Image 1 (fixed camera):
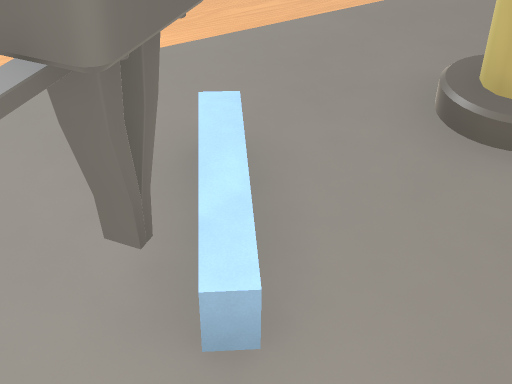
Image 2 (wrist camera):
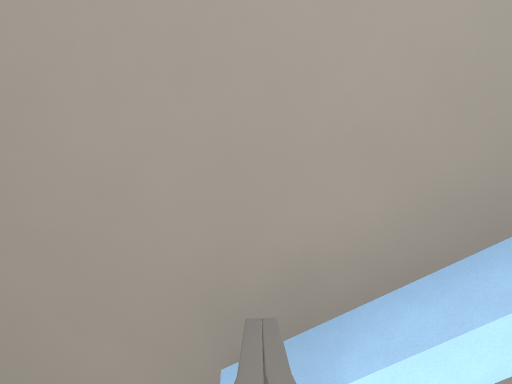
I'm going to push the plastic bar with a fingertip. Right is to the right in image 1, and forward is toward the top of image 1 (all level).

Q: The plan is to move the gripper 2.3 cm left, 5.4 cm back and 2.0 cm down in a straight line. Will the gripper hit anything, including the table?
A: No
